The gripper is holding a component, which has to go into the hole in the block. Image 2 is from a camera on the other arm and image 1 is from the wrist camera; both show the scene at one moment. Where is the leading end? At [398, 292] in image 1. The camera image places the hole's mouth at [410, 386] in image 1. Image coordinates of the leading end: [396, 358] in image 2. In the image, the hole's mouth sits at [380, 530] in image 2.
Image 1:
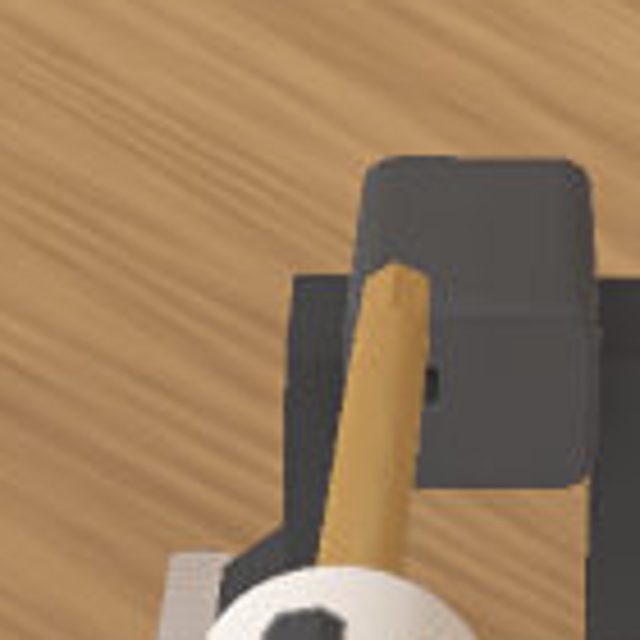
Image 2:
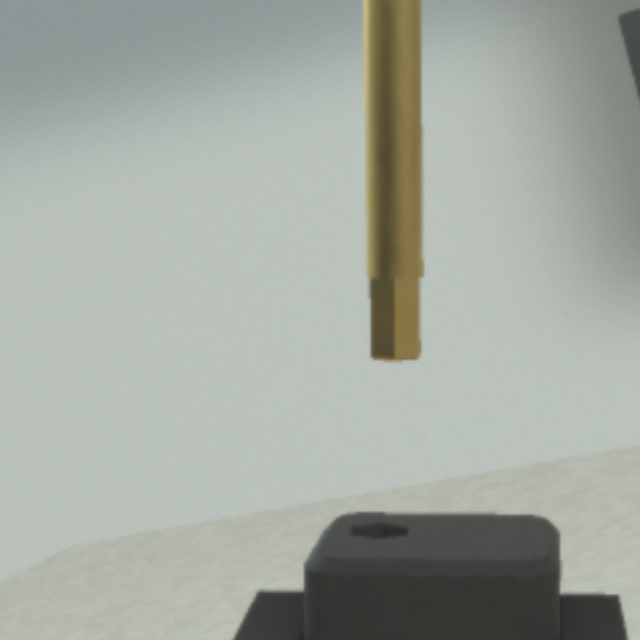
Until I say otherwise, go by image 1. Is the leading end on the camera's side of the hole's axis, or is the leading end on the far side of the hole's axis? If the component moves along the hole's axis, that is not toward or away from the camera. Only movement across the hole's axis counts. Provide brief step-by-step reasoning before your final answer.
Image 1: leading end at [398, 292], hole at [410, 386]
Image 2: leading end at [396, 358], hole at [380, 530]
Let g be the gap along the axis, d the offset away from image 1's camera, and s the offset to the right in image 1
s ≈ -2.0 mm
In image 1 it looks -9.0 mm out along the axis: 0.49 g + 0.87 d + 0.01 s = -9.0
In image 2 it looks 20.9 mm out along the axis: 0.97 g - 0.24 d - 0.05 s = 20.9
Solving: g = 16.6 mm, d = -19.7 mm
Answer: Camera's side
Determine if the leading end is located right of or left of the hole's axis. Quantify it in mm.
Left, 2.0 mm
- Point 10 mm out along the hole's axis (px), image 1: [406, 434]
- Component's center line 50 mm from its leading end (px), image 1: [360, 569]
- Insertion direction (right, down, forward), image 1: [0.01, -0.45, 0.89]
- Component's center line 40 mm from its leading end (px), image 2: [392, 30]
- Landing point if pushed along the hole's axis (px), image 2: [395, 491]
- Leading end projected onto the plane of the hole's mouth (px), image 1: [405, 218]
